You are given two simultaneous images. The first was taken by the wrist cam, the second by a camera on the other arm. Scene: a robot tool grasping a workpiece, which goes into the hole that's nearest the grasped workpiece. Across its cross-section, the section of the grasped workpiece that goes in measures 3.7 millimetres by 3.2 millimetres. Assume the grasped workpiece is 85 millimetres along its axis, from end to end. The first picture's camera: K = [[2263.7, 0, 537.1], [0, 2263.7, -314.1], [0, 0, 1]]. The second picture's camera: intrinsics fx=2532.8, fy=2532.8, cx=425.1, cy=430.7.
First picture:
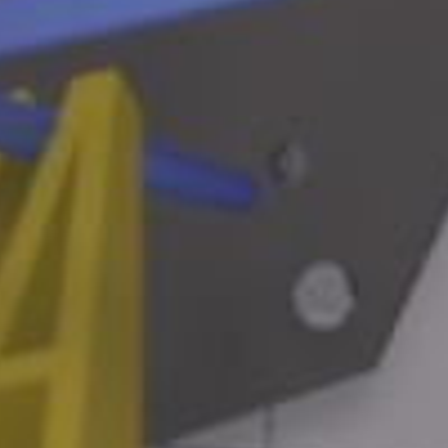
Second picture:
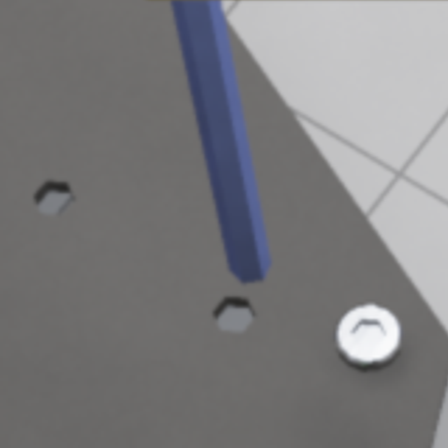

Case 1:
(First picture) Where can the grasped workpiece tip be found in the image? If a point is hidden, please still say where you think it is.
(244, 194)
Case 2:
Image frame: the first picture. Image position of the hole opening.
(288, 162)
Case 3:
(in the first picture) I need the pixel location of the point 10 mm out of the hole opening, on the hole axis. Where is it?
(252, 162)
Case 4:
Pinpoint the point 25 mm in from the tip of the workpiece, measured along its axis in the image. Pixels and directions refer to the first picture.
(152, 167)
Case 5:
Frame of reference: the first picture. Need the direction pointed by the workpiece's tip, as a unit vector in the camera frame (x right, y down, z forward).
[0.17, 0.29, 0.94]
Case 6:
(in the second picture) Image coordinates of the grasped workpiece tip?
(250, 268)
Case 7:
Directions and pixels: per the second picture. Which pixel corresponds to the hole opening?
(234, 314)
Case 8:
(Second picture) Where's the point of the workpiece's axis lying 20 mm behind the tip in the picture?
(223, 133)
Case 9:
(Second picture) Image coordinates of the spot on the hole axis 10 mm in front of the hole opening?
(225, 264)
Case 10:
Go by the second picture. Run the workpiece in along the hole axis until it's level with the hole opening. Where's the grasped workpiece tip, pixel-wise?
(259, 328)
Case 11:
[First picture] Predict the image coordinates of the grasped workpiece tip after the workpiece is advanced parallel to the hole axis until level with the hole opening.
(288, 193)
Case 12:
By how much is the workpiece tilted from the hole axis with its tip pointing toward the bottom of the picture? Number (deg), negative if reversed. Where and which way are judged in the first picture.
+5
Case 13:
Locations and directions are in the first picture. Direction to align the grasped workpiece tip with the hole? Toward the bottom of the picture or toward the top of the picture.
up
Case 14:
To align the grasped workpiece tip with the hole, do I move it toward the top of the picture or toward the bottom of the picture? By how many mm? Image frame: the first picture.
up, 2.8 mm
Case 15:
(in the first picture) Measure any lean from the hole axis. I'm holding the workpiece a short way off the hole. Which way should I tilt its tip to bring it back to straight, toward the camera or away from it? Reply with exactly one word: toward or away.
toward
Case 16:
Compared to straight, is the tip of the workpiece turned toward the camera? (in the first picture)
No
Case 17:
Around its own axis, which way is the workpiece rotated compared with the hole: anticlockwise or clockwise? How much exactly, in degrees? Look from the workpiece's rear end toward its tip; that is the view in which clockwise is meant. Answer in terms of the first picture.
anticlockwise, 15°
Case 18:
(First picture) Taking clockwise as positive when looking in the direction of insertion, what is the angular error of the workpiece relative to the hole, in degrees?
-15°
